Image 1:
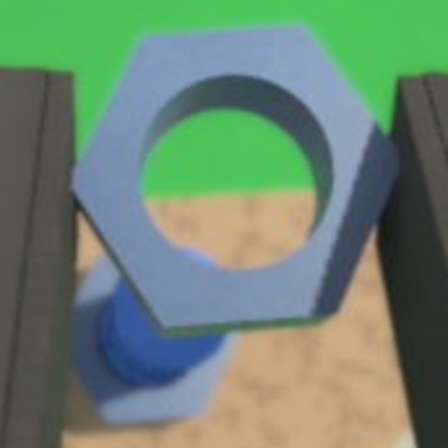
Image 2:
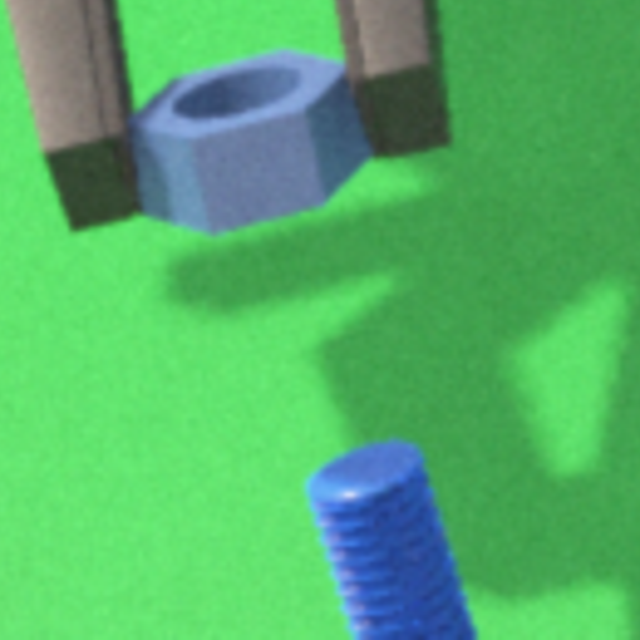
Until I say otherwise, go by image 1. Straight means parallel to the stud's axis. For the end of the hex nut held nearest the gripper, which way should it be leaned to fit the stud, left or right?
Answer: right
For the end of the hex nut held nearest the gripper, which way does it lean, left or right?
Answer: left
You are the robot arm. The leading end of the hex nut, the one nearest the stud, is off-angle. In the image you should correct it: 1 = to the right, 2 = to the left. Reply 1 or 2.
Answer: 2
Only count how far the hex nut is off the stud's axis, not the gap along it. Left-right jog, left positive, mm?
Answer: 1 mm
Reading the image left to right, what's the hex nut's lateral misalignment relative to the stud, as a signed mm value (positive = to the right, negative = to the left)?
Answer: +1 mm
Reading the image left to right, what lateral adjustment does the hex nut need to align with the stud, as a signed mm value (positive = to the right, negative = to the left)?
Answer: -1 mm
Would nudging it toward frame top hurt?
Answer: Yes
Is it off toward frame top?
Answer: Yes
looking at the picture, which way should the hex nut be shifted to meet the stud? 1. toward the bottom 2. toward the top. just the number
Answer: 1
